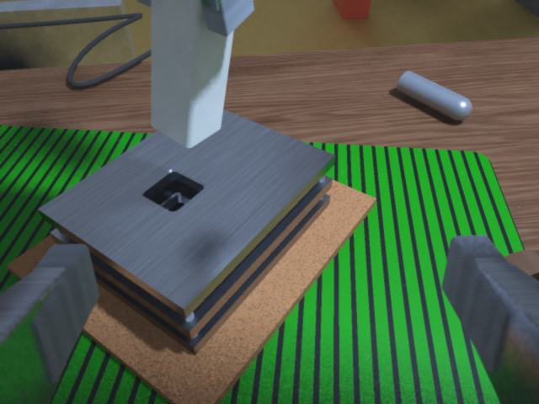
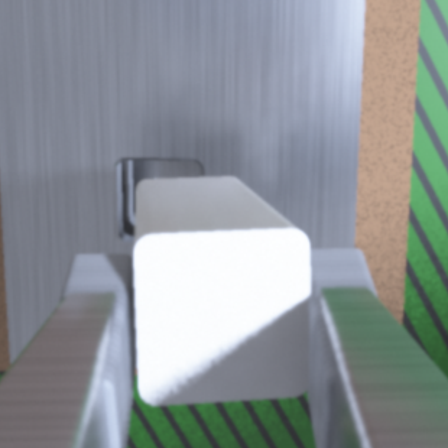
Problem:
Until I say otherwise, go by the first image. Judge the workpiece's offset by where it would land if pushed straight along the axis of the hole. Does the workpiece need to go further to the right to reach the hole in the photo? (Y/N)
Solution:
N
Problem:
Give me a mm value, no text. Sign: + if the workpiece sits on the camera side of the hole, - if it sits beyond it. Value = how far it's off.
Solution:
8
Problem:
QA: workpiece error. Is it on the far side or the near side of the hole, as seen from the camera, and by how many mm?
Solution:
Near side, 8 mm
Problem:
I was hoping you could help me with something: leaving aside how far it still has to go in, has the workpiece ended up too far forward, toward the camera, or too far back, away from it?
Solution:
forward
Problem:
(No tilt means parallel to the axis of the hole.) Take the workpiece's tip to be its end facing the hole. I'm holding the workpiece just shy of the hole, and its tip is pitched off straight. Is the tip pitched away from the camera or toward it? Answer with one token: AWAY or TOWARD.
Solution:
AWAY
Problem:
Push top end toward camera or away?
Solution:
away
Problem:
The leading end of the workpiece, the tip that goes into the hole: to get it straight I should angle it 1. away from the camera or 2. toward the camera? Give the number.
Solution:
2
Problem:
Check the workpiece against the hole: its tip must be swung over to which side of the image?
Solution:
Right
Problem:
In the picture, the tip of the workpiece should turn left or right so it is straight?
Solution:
right
